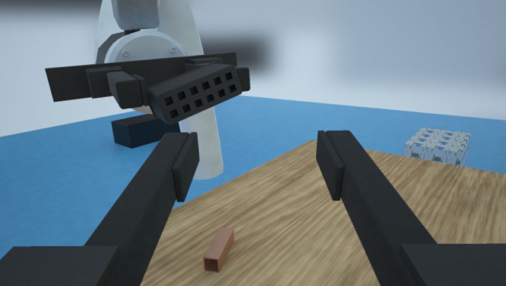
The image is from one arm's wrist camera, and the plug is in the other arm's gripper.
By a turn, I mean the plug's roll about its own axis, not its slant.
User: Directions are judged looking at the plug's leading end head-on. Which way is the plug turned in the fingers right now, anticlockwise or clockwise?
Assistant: Anticlockwise
